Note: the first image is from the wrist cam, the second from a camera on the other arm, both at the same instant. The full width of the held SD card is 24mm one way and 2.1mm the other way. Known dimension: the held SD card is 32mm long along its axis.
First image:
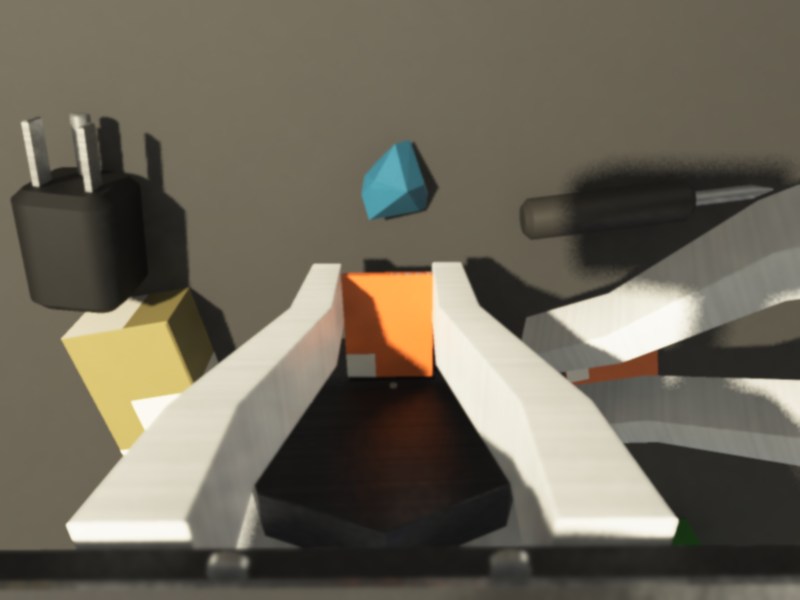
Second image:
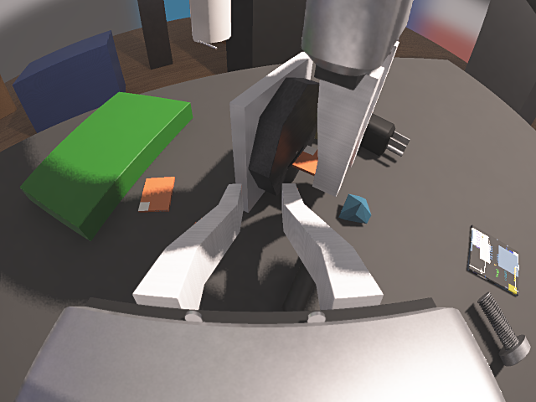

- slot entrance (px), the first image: [393, 376]
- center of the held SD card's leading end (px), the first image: [389, 374]
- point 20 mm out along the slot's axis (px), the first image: [391, 317]
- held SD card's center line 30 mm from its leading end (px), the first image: [387, 280]
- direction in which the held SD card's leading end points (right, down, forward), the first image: [0.02, 0.88, 0.47]
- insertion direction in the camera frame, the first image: [0.02, 0.88, 0.47]
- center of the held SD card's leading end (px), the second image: [300, 155]
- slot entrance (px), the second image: [296, 157]
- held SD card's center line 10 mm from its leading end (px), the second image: [313, 161]
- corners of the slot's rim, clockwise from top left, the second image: [303, 145], [303, 148], [287, 169], [288, 166]
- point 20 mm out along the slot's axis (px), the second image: [322, 168]
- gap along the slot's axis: 2.3 mm
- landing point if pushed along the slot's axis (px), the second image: [296, 154]
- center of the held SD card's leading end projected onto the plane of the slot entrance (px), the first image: [390, 381]

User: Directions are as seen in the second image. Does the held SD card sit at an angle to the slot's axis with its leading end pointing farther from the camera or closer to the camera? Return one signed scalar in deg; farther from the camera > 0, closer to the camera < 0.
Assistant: 0

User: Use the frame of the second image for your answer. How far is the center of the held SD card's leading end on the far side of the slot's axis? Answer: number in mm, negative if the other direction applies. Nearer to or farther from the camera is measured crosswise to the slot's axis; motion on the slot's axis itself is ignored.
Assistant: -0.8

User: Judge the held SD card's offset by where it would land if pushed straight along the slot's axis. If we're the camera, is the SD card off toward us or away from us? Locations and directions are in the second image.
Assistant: toward us

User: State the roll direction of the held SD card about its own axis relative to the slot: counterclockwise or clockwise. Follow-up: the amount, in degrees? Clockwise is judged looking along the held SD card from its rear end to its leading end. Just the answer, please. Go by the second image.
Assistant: clockwise, 2°

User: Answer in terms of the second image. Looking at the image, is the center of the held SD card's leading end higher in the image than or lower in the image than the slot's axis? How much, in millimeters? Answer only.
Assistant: higher, 2.2 mm

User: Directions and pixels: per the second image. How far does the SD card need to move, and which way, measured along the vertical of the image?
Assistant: 2.2 mm toward the bottom

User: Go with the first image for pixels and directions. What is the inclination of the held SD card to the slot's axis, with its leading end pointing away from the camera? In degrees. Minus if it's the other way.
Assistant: 0

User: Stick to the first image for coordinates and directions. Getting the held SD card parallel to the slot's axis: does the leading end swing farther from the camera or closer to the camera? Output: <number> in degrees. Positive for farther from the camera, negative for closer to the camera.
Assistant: 0
